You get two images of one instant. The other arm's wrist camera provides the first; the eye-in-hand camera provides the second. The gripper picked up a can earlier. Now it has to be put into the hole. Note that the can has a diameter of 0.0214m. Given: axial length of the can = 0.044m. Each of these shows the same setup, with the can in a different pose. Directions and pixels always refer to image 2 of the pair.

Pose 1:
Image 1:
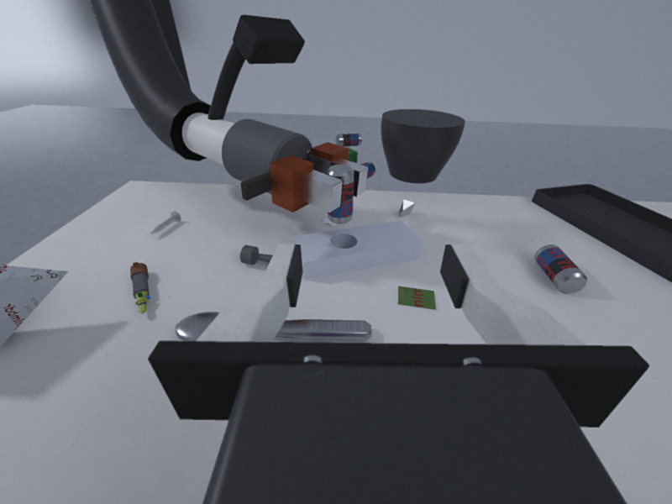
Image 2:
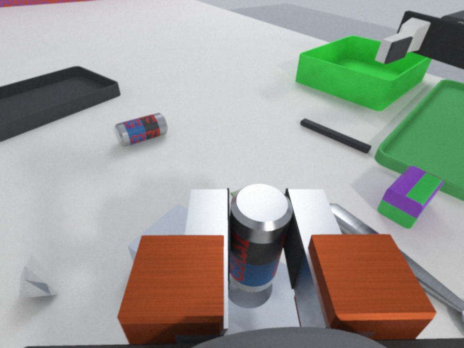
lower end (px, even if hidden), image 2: (250, 270)
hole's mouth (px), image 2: (248, 284)
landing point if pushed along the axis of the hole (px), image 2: (248, 293)
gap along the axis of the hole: 20 mm

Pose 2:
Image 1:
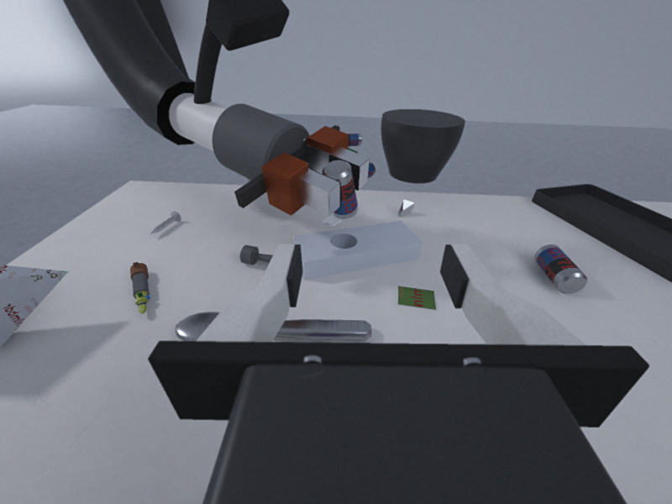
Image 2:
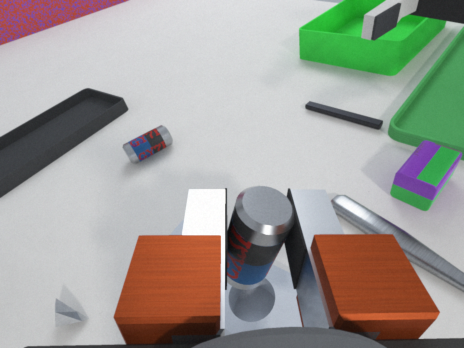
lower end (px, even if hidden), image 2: (242, 268)
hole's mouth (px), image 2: (251, 296)
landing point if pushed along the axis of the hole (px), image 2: (251, 295)
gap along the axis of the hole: 29 mm
